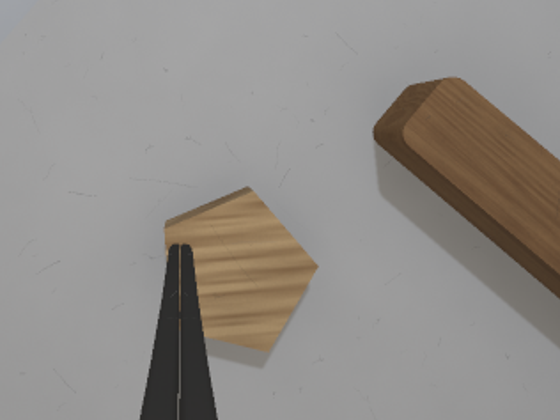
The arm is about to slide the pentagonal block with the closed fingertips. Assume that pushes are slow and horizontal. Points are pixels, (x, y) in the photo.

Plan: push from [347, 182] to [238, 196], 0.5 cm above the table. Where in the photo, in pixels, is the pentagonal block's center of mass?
[233, 266]

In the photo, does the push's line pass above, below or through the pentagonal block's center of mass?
Above it

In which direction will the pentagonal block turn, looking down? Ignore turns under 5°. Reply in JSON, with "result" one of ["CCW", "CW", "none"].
{"result": "CCW"}
